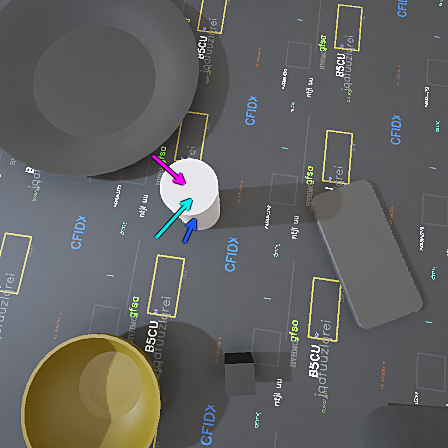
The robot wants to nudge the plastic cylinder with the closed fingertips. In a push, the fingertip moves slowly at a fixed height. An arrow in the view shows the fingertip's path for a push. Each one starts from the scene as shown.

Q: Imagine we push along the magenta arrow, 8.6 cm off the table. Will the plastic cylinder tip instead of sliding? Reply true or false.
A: true

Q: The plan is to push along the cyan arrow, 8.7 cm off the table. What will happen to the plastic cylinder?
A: It starts to tip over.
